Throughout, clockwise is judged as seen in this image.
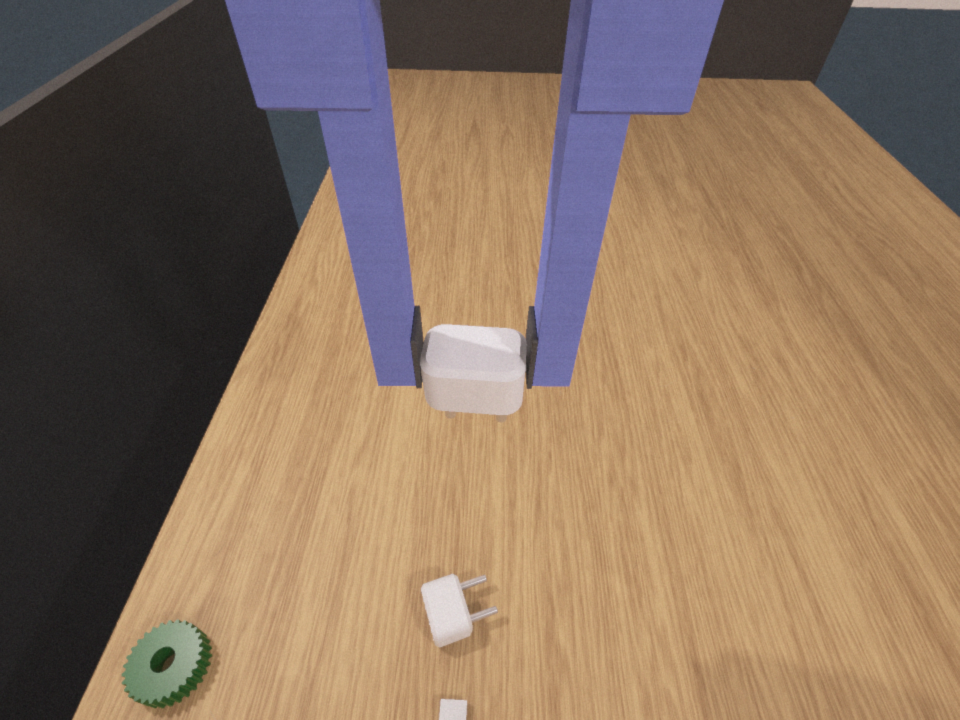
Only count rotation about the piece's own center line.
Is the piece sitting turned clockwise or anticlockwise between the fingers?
clockwise
